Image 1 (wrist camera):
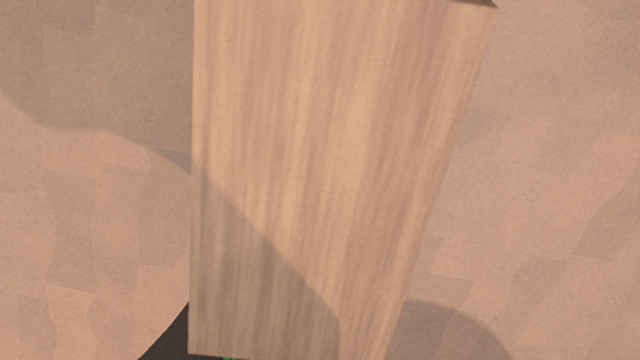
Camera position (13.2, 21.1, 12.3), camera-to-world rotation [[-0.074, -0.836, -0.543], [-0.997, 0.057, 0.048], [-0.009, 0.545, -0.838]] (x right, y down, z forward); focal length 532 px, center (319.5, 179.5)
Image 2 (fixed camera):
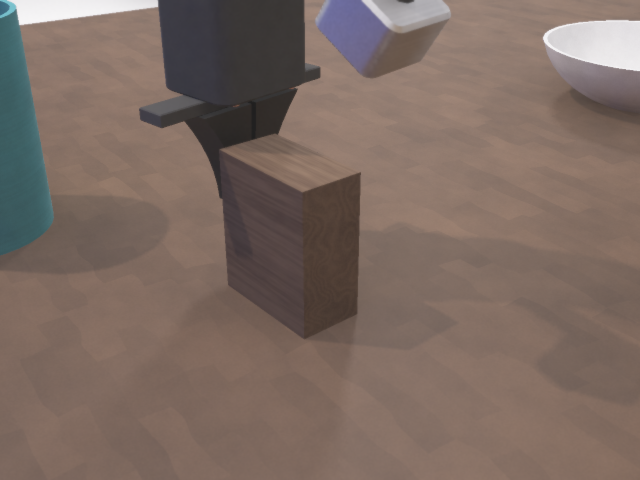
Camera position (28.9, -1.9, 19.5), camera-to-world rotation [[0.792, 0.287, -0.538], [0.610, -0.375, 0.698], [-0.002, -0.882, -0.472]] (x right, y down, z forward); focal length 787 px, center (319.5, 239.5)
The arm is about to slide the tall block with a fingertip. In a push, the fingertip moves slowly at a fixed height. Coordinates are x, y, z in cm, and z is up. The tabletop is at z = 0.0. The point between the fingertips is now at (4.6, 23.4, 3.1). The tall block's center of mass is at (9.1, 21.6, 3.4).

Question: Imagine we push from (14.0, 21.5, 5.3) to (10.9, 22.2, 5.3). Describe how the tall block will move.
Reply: It slides, and turns counterclockwise by about 10° (seen from above).
